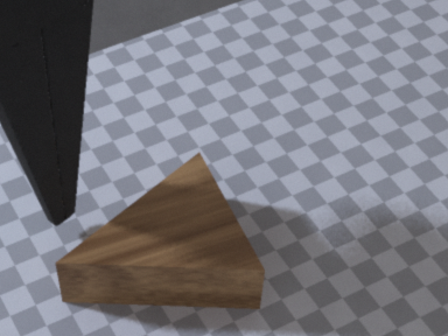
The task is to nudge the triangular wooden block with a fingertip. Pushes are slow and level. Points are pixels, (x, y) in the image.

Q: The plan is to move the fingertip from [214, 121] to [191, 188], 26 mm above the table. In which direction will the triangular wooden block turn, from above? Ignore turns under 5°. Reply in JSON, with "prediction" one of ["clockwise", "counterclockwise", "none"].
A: {"prediction": "none"}
